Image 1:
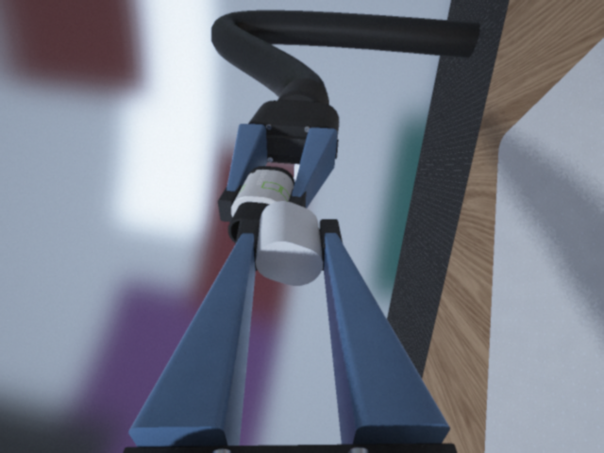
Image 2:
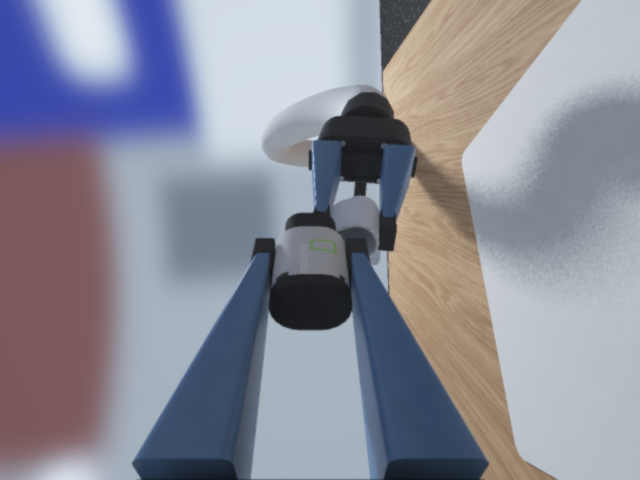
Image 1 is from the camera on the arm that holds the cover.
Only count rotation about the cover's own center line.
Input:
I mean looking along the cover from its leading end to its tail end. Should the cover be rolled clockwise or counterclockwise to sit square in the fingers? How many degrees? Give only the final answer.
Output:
25° clockwise
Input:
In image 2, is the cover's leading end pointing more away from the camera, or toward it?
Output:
toward
